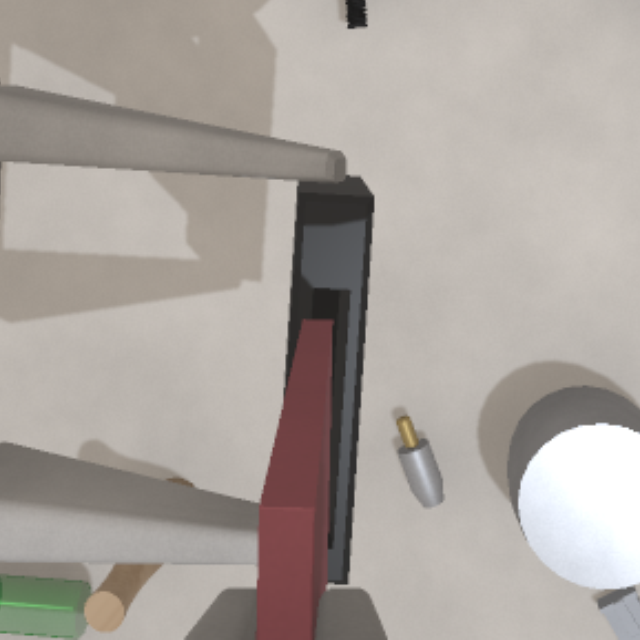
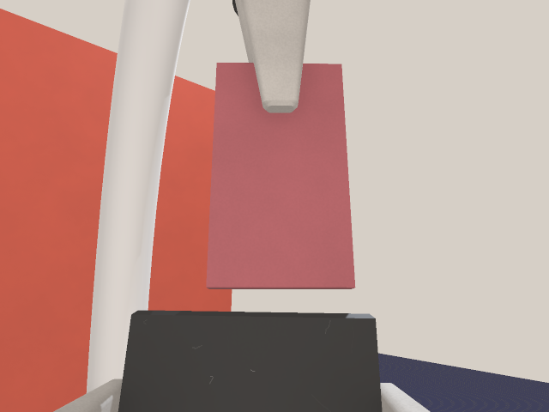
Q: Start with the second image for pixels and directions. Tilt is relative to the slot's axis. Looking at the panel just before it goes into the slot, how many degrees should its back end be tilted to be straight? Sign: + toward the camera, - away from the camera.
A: -3°

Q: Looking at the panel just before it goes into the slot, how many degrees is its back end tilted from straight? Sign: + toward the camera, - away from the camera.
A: +3°

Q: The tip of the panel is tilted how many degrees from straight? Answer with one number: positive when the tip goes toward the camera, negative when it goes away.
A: -3°

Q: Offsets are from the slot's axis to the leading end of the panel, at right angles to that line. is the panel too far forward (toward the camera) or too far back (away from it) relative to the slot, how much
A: too far forward, 1.6 mm

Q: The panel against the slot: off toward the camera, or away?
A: toward the camera

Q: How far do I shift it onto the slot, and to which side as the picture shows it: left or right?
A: 3.6 mm to the left

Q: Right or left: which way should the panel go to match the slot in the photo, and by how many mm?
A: Left, 3.6 mm

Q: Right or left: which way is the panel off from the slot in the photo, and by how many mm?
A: Right, 3.6 mm
